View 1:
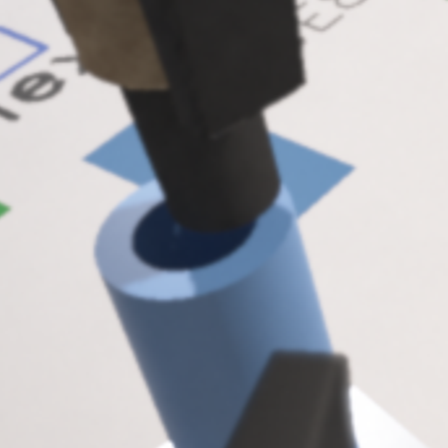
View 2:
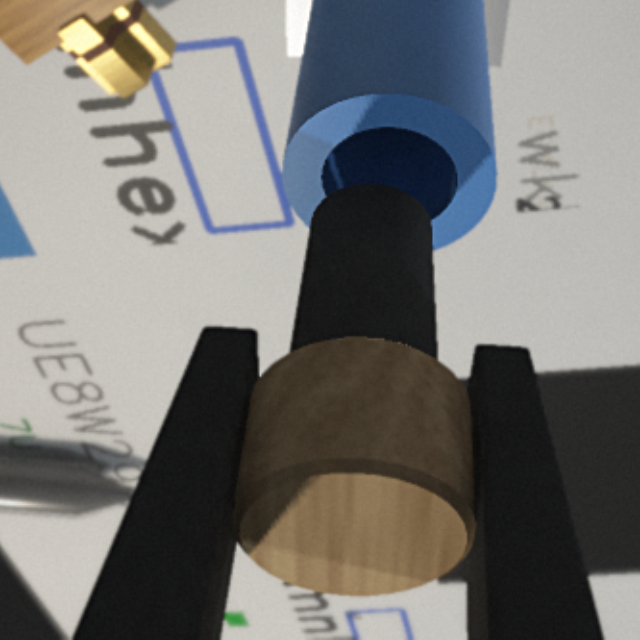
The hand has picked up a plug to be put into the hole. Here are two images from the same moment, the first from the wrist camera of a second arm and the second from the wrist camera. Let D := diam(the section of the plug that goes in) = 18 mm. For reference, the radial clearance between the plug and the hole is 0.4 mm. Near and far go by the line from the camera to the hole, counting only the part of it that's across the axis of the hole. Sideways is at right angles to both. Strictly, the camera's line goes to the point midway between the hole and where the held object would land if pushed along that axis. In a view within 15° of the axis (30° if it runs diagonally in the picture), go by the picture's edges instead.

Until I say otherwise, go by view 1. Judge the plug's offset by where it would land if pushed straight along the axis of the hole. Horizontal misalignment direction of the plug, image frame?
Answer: right
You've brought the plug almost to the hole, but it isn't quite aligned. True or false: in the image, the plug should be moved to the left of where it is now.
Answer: True
